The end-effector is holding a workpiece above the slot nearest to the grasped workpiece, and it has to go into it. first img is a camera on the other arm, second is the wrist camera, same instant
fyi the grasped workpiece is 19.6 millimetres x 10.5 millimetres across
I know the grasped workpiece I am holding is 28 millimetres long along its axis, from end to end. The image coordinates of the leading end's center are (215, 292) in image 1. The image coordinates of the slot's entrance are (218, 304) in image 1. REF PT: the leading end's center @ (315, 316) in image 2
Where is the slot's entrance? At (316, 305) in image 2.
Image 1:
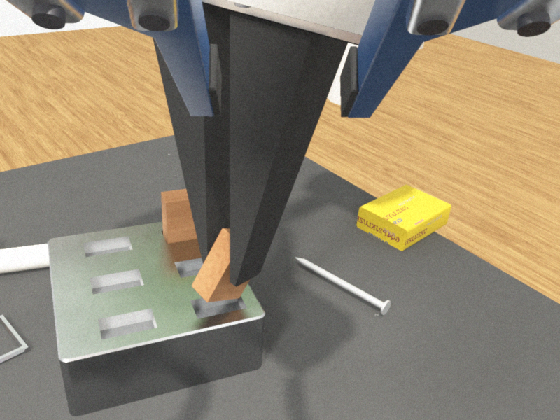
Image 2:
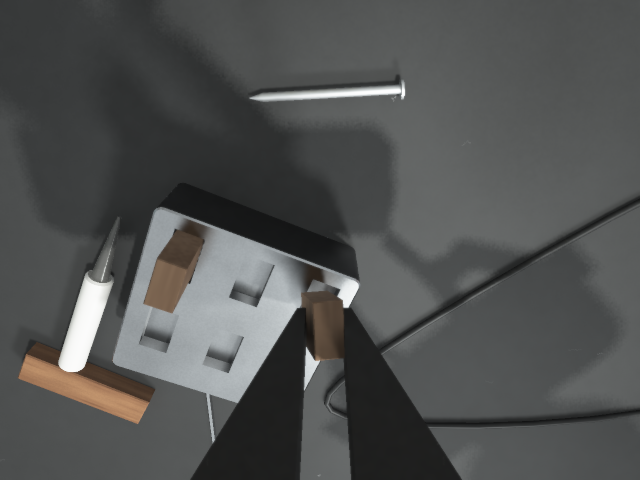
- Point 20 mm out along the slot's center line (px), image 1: (218, 265)
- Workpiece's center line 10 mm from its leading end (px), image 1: (226, 273)
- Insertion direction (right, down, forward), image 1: [-0.06, 0.86, 0.51]
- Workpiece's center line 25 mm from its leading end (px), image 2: (327, 328)
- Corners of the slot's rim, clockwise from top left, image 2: (313, 279), (340, 289), (320, 329), (293, 320)
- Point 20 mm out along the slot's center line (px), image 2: (316, 335)
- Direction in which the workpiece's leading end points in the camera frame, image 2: [-0.17, -0.01, 0.98]
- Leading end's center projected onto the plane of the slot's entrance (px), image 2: (315, 307)
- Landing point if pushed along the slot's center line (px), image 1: (215, 304)
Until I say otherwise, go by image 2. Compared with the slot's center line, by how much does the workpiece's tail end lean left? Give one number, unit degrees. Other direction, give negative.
-10
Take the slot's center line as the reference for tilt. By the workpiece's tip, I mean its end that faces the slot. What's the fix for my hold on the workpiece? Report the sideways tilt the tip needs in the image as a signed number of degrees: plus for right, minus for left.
10°
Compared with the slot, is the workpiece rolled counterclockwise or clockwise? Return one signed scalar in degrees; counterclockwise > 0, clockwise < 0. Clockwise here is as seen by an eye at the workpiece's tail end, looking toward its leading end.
23
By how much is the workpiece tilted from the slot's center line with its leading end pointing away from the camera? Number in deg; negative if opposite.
25
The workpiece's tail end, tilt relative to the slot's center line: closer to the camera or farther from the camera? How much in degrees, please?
Closer, 25 deg
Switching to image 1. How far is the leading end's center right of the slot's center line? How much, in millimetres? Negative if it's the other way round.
-1.2
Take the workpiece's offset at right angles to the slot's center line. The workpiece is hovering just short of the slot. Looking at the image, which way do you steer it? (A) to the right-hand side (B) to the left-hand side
A
